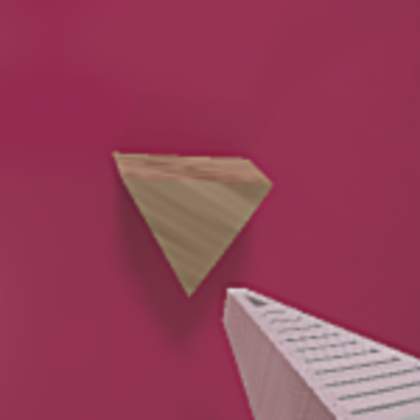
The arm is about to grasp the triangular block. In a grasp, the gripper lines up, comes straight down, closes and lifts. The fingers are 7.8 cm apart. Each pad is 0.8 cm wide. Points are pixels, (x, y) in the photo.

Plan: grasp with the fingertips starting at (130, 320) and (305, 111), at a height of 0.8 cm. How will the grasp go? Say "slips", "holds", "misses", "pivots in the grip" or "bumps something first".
holds
